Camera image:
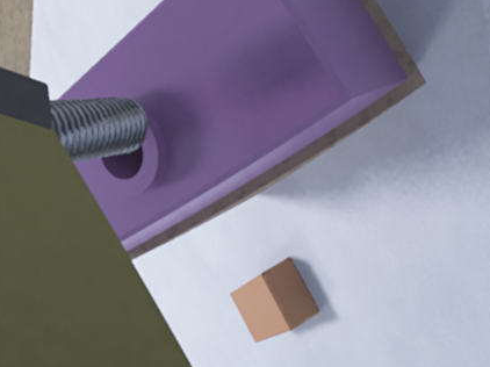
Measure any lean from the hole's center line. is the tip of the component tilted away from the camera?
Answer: yes
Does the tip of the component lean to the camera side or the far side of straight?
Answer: It leans to the far side, by 7.3°.
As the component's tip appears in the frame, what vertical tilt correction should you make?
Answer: Tip tilted up
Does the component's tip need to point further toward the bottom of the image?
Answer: No
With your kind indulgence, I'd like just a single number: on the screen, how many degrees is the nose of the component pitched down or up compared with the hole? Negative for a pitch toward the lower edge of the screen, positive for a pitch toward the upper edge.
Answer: -3.2°
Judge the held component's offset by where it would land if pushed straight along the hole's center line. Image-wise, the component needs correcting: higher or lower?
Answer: Lower
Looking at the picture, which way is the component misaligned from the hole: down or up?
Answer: Up
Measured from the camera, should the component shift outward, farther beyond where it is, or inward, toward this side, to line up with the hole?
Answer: Outward
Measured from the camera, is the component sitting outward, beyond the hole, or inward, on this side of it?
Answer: Inward
